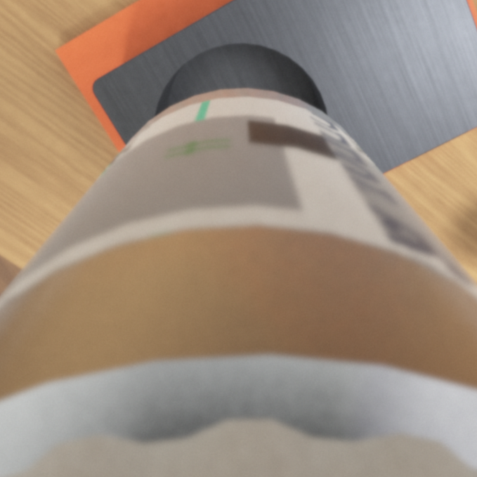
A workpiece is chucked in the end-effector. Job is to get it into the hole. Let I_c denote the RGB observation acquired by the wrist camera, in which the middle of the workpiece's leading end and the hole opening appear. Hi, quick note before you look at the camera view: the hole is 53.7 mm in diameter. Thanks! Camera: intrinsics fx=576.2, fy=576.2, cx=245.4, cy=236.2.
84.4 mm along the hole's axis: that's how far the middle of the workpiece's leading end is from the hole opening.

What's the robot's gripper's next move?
It's lined up and straight, so guide it straight in.
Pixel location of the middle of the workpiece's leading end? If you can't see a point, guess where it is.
[242, 226]
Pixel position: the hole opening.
[241, 135]
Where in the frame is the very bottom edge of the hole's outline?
[241, 218]
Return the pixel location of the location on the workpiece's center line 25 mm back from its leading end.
[242, 296]
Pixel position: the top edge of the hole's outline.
[241, 43]
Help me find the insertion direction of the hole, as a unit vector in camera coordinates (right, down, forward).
[-0.01, -0.37, 0.93]
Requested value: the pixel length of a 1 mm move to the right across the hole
3.3
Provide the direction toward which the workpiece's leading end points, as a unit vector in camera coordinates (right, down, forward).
[-0.01, -0.37, 0.93]
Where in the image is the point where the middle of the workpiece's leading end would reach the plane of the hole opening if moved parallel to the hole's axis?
[241, 129]
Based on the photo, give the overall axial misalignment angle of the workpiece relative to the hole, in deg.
0
